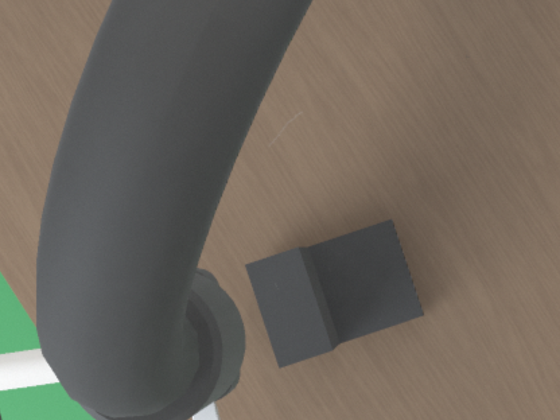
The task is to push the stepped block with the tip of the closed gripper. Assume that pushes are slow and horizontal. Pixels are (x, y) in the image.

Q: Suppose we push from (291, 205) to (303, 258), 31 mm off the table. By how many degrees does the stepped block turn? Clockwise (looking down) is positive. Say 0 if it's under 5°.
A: 0
